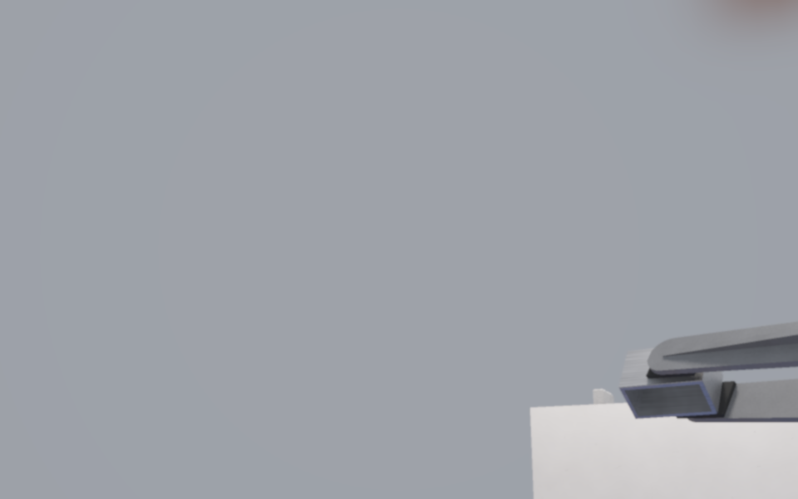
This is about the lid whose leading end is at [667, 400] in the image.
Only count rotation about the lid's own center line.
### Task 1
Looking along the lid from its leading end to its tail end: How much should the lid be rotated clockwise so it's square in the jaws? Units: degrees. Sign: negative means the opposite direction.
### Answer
-10

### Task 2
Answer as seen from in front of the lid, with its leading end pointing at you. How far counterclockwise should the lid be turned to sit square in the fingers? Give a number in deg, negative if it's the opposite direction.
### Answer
10

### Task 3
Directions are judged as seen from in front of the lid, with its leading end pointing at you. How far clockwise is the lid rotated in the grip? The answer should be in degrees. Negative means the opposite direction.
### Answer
10
